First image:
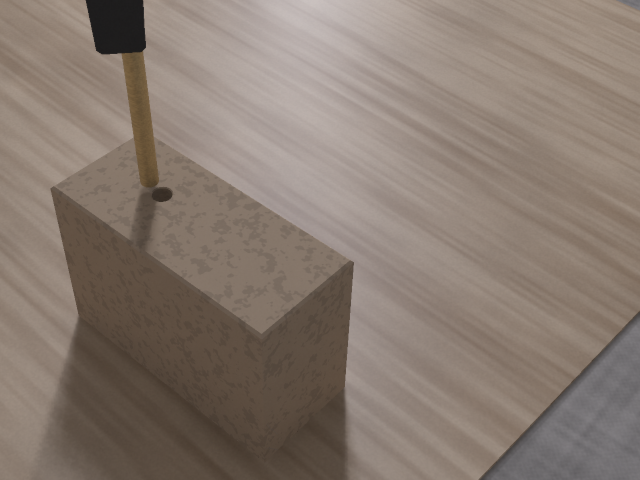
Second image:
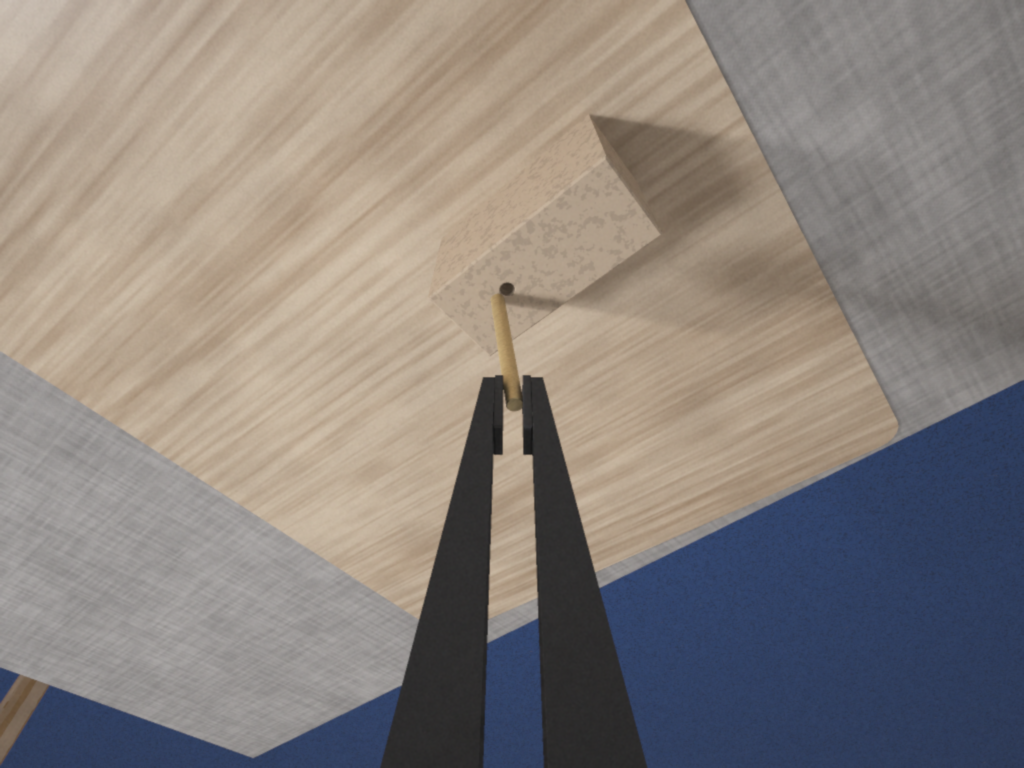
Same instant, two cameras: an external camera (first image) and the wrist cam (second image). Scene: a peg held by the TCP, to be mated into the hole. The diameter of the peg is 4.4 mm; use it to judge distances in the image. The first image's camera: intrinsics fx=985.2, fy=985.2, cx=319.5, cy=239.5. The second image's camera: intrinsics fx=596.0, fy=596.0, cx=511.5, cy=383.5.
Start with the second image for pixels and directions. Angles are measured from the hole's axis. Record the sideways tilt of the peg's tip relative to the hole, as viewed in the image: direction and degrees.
Left, 6°

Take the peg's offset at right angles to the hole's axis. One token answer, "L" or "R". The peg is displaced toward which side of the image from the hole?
L

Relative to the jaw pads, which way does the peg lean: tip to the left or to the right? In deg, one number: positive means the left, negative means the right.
6

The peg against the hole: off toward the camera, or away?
away

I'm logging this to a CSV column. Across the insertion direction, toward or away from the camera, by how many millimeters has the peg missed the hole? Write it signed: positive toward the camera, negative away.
-2.7
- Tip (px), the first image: (149, 181)
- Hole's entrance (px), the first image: (162, 194)
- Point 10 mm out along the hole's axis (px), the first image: (158, 161)
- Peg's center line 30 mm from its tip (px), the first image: (136, 84)
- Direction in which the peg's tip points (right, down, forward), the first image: [-0.04, 0.64, 0.77]
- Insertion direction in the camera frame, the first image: [-0.03, 0.71, 0.70]
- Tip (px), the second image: (497, 299)
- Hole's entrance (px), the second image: (507, 289)
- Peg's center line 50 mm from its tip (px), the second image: (513, 398)
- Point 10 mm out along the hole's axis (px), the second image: (507, 305)
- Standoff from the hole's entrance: 1.6 mm
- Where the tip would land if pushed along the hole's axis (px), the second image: (497, 297)
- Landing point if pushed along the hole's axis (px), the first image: (150, 186)

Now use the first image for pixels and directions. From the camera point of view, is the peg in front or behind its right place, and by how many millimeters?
Behind, 3.2 mm

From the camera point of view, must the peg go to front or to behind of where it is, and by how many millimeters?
To front, 3.2 mm
